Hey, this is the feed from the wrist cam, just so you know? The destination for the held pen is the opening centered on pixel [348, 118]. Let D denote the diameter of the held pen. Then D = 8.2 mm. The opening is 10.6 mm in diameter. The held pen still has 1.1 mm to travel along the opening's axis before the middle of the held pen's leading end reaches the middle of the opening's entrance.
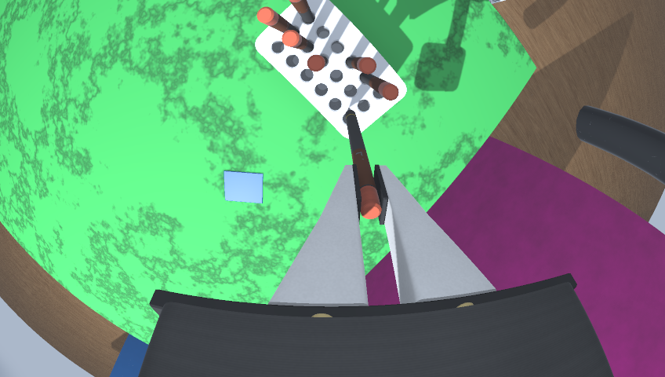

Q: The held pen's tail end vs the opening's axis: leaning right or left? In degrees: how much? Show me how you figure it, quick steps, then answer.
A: Leading end at (348, 108)
50 mm back along its center line: (353, 129)
If it were straight, that would be at (353, 122)
The difference has a component of 0.2 px right
At about 1.53 px/mm, that's 0.2 / 1.53 = 0.1 mm
Its tail end leans asin(0.1 / 50) = 0° that way
=> 0°

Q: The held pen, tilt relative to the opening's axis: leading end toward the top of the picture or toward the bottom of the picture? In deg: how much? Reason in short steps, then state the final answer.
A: Leading end at (348, 108)
50 mm back along its center line: (353, 129)
If it were straight, that would be at (353, 122)
The difference has a component of 7.3 px toward the bottom of the picture
At about 1.47 px/mm, that's 7.3 / 1.47 = 5.0 mm
Its tail end leans asin(5.0 / 50) = 6° that way, so its leading end points toward the top of the picture
=> 6° up

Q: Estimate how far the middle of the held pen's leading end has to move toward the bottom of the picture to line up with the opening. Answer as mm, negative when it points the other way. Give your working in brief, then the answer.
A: Leading end at (348, 108), opening at (348, 118)
Gap along the axis ≈ 1.1 mm
Pushed straight in, it lands at (348, 107)
Its miss has a component of 10.9 px toward the top of the picture
Scale that way ≈ 1.15 px/mm
Offset = 10.9 / 1.15 = 9.5 mm
=> 9.5

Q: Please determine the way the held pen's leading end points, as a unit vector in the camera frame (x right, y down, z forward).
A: [-0.01, -0.56, 0.83]

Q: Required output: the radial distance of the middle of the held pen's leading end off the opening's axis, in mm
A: 9.5
